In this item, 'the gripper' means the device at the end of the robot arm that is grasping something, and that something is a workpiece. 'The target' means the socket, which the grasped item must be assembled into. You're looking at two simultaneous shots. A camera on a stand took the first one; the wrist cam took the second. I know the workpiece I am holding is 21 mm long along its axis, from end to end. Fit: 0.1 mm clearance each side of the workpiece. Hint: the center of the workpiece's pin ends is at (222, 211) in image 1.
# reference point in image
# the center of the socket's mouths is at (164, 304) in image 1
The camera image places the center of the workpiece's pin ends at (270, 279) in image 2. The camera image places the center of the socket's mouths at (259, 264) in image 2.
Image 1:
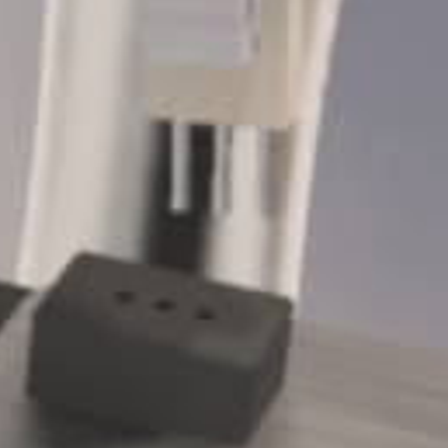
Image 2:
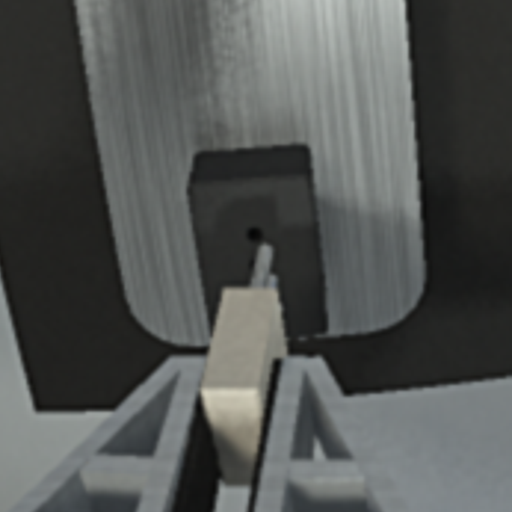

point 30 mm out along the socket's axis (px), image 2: (252, 443)
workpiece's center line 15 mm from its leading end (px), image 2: (249, 389)
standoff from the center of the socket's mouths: 10.8 mm
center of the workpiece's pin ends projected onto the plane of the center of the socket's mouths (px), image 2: (271, 226)
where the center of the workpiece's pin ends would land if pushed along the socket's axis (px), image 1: (207, 325)
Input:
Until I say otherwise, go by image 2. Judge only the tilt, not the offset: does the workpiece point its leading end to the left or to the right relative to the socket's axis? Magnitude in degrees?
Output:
6° right
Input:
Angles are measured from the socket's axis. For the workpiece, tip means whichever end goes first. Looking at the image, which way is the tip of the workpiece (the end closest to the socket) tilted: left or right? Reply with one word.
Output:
right
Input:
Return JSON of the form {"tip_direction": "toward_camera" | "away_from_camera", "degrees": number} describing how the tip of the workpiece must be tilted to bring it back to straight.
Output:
{"tip_direction": "away_from_camera", "degrees": 8}
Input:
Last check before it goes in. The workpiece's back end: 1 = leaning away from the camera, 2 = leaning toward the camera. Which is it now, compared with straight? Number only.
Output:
1
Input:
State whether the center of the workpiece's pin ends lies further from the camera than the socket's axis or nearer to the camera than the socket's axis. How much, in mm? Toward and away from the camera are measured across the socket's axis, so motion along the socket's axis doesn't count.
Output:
4.6 mm nearer
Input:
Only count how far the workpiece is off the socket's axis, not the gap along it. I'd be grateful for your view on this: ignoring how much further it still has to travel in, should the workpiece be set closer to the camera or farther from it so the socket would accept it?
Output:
farther
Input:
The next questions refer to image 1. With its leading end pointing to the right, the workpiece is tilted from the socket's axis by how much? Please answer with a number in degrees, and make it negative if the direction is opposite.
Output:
6
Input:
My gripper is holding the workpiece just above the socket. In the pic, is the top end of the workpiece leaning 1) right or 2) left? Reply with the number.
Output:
2
